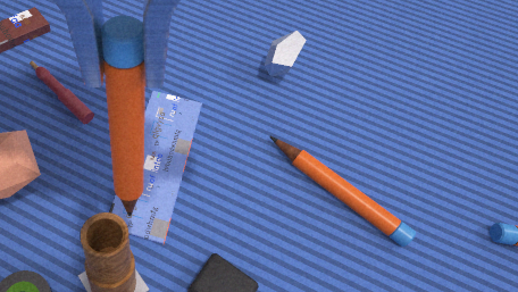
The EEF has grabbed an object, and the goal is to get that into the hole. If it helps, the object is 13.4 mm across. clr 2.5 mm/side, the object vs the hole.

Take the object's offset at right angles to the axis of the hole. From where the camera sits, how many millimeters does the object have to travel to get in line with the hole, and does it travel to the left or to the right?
13.8 mm, to the left
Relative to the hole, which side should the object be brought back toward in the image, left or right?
Left
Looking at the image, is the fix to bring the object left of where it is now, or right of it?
The fix is to bring it left.
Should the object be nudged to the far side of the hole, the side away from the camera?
No
